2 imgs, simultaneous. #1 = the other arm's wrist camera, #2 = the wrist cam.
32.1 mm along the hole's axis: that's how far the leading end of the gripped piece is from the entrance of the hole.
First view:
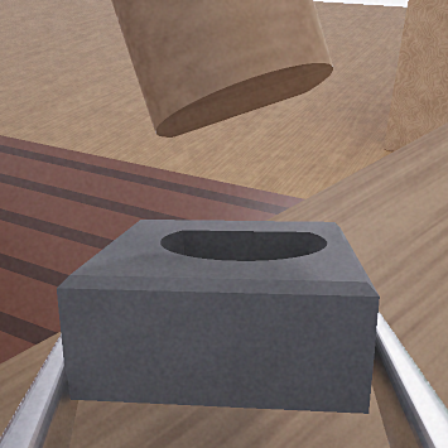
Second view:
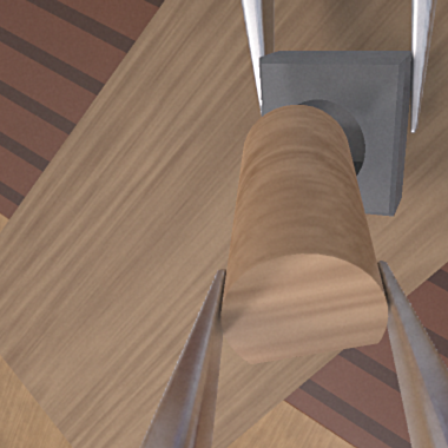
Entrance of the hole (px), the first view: (243, 240)
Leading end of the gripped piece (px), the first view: (242, 103)
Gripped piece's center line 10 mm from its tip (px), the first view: (229, 59)
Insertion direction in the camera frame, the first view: [0.01, 0.95, 0.32]
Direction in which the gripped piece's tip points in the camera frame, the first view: [0.31, 0.94, 0.12]
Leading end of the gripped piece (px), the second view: (296, 157)
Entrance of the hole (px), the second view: (318, 148)
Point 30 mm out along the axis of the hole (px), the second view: (297, 168)
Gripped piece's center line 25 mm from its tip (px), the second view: (297, 188)
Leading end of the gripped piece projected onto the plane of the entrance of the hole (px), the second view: (319, 136)
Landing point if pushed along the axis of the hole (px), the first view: (241, 244)
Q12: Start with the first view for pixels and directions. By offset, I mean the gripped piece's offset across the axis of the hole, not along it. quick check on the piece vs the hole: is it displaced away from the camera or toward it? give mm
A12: toward the camera, 5.0 mm
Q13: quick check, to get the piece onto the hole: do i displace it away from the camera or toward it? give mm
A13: away from the camera, 5.0 mm
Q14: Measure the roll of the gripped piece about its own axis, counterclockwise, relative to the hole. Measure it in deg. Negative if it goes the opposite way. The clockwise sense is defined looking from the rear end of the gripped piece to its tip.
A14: +9.8
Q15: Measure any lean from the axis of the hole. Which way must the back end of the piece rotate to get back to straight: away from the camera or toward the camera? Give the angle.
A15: Toward the camera, 10.4°
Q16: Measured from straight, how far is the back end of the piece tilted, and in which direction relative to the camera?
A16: 10.4°, away from the camera
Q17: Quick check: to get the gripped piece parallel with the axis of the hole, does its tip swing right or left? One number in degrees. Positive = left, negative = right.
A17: +18.5
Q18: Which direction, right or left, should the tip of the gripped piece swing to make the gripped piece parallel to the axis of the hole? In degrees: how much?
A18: 18.5° left
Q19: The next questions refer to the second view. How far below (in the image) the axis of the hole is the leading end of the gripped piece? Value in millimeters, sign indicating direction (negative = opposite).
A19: -5.0
